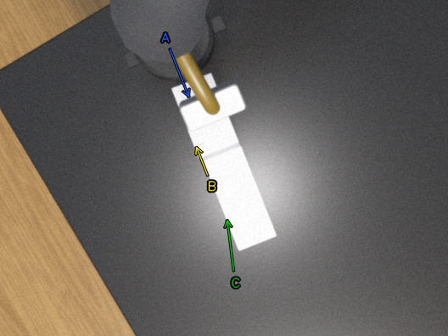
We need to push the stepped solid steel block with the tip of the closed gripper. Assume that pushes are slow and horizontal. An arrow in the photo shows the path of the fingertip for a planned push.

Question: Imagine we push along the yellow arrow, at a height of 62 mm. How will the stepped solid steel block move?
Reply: It slides, and turns clockwise by about 5° (seen from above).
